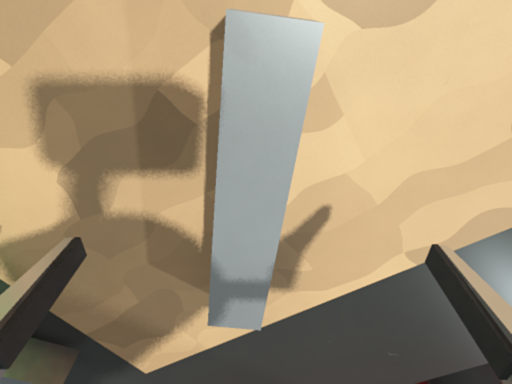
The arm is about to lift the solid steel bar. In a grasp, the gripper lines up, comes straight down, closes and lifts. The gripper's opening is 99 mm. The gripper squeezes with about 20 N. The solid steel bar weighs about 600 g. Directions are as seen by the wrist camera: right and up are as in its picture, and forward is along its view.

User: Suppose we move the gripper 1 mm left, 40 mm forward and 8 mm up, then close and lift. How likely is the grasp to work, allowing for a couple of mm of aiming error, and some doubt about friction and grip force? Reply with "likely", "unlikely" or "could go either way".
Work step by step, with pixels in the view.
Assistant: Open fingertips: (135, 208) and (372, 213)
Their height above the table: 14 mm
Way in: clear.
The fingers overlap it by 6 mm from their tips.
Width at the pads: 28 mm
Once gripped, the pads press on it about 5° from head-on.
Weight: about 600 g
Center of mass: (249, 205), 0 mm horizontally from the middle of where it's gripped
The pads can hold that.
Answer: likely

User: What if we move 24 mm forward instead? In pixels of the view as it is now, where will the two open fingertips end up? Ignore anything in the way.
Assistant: (121, 234) and (390, 239)

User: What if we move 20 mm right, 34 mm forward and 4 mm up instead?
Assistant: (182, 220) and (430, 224)

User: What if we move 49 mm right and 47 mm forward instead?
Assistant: (255, 226) and (478, 231)

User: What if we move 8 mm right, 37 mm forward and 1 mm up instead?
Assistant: (155, 228) and (397, 232)

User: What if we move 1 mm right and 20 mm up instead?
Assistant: (89, 175) and (432, 182)

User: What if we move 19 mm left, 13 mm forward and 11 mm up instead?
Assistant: (49, 205) and (347, 210)
